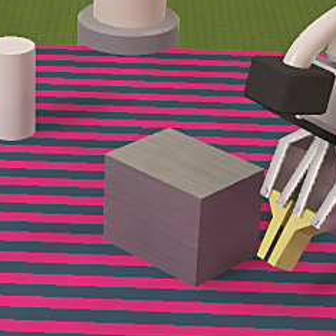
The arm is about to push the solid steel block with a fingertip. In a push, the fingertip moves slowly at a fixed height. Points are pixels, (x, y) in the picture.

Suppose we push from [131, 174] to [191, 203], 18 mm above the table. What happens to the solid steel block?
It slides, and turns clockwise by about 45° (seen from above).
